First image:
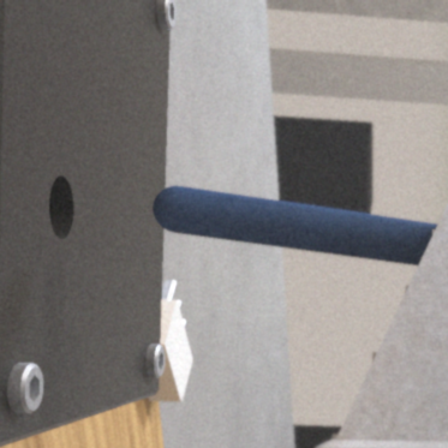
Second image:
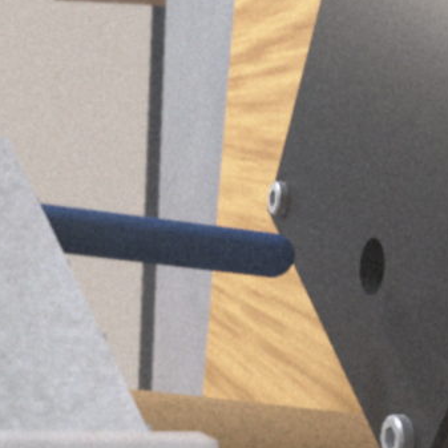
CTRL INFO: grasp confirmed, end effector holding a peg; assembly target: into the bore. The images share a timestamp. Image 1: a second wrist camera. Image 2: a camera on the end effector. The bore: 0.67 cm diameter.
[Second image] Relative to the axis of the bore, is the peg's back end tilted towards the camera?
Yes
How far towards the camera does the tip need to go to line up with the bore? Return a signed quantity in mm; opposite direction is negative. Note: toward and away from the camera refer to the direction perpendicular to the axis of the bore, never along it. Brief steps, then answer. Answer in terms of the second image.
The second image: tip at (291, 257), bore at (371, 266)
The first image: tip at (153, 206), bore at (61, 207)
Let g be the gap along the axis, d the offset away from the second image's camera, and s the offset downward in the second image
s ≈ -0.7 mm
In the second image it looks 8.7 mm out along the axis: 0.91 g + 0.4 d = 8.7
In the first image it looks -0.7 mm across the axis (down is positive): -0.88 d + 0.47 s = -0.7
Solving: g = 9.4 mm, d = 0.4 mm
So: 0.4
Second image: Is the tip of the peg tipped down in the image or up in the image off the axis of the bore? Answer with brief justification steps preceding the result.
Tip at (291, 257)
20 mm back along its center line: (126, 237)
If it were straight, that would be at (118, 252)
The difference has a component of 14.6 px up in the image
At about 9.0 px/mm, that's 14.6 / 9.0 = 1.6 mm
Its back end leans asin(1.6 / 20) = 5° that way, so its tip points down in the image
So: Down
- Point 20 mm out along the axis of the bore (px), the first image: (254, 218)
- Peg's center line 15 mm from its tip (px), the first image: (295, 226)
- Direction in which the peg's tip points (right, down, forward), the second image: [0.97, 0.10, 0.22]
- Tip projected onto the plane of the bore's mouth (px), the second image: (370, 260)
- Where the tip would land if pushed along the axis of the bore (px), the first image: (63, 201)
